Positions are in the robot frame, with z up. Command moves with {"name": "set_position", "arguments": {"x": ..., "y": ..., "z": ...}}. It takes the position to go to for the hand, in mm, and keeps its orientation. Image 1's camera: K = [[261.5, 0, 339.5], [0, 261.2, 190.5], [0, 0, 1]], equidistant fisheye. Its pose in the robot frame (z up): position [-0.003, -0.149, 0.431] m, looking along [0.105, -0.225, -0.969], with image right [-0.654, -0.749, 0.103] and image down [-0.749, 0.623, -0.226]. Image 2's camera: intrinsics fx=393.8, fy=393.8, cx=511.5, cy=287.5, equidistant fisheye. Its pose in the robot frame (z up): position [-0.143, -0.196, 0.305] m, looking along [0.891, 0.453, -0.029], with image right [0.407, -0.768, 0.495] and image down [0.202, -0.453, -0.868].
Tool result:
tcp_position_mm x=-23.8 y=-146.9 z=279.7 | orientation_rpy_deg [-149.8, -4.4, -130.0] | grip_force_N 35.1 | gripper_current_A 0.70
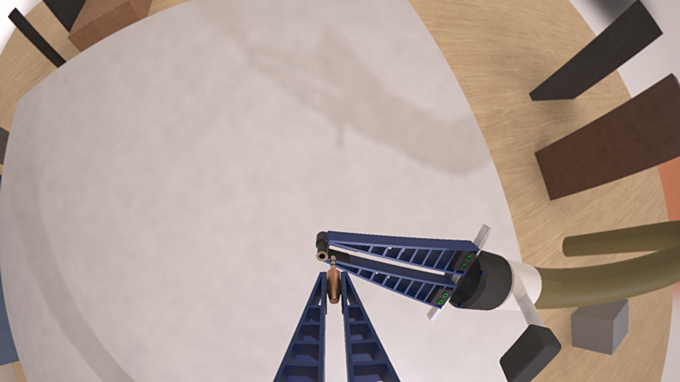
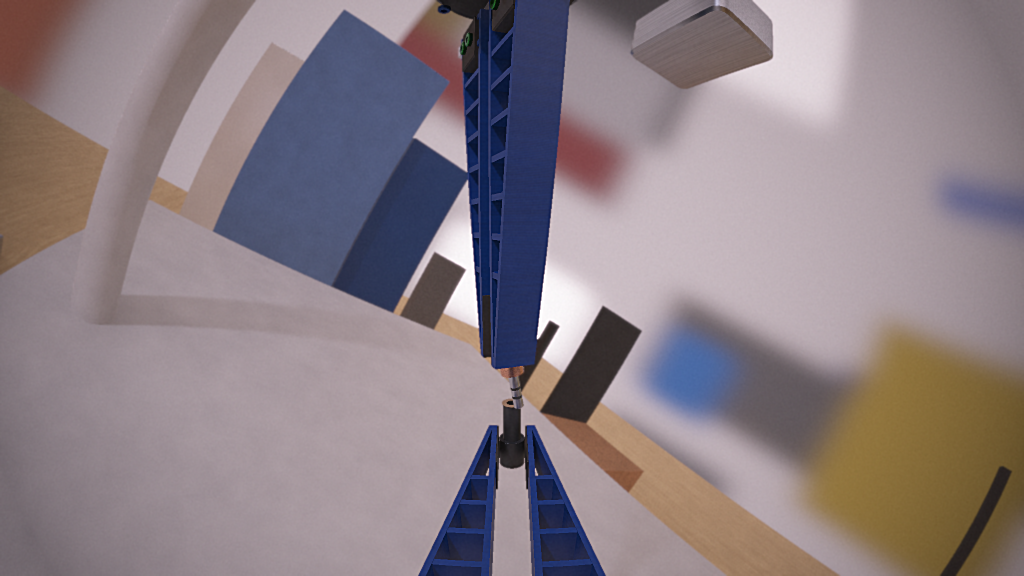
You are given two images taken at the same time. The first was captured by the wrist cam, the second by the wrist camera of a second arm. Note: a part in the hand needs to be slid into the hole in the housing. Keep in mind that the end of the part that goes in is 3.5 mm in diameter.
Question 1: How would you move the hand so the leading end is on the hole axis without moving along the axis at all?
{"name": "set_position", "arguments": {"x": -19.5, "y": -141.7, "z": 279.1}}
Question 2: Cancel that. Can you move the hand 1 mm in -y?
{"name": "set_position", "arguments": {"x": -23.8, "y": -147.9, "z": 279.7}}
